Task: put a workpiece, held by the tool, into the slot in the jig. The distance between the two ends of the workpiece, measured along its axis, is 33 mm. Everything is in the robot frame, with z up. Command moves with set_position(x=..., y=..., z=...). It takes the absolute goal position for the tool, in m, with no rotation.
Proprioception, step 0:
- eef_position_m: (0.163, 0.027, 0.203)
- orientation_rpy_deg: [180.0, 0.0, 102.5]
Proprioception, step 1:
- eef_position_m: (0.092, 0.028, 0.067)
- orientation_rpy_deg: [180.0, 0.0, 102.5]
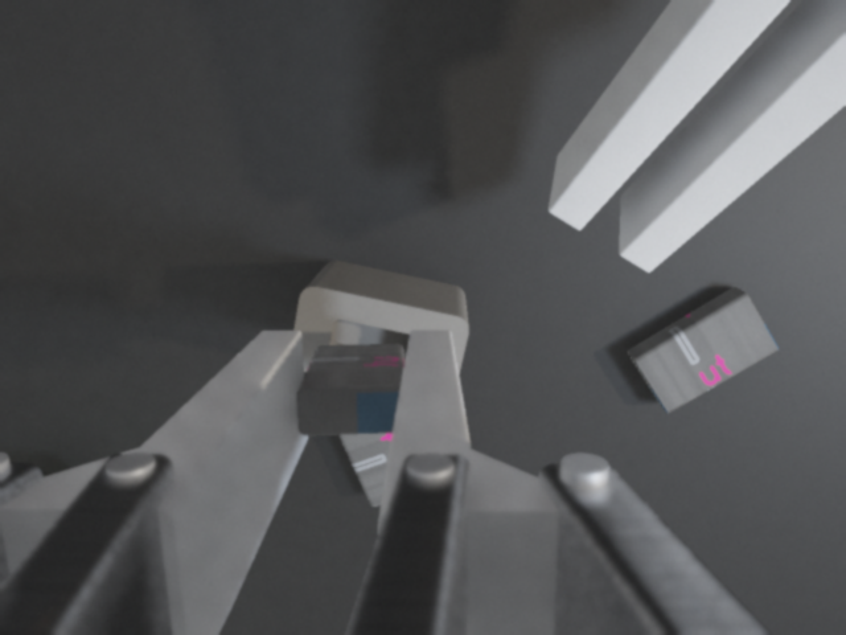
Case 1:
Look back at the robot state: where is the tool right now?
(0.092, 0.028, 0.067)
